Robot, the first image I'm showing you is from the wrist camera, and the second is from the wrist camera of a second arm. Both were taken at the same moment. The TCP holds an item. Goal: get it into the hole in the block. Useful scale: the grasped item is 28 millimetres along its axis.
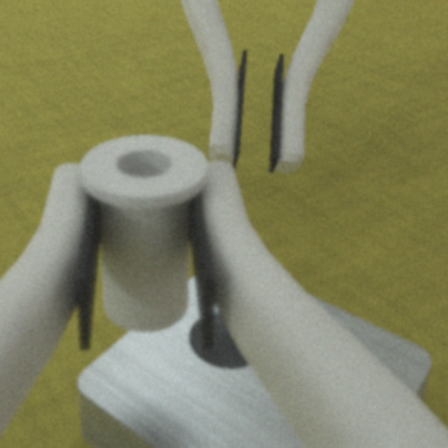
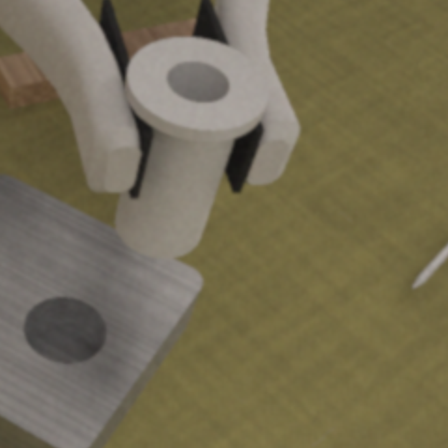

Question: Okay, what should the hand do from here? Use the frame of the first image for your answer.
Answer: Move the item 16 mm to the right and 10 mm further from the camera. Then push it straight in.
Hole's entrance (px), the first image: [227, 338]
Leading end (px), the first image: [145, 301]
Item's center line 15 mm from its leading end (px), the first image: [144, 231]
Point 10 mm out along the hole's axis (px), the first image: [228, 299]
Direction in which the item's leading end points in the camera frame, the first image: [0.01, 0.93, 0.37]
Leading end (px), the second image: [158, 225]
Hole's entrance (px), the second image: [65, 329]
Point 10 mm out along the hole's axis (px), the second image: [71, 294]
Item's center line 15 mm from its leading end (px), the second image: [177, 156]
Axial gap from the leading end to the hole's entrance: 17 mm
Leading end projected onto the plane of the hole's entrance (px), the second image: [140, 289]
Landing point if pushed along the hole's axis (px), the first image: [146, 372]

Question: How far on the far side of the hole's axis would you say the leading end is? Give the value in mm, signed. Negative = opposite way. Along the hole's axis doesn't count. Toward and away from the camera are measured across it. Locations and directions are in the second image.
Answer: 14

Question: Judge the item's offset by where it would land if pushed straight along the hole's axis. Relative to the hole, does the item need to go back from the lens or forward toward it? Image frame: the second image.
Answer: Forward toward the lens, 14 mm.
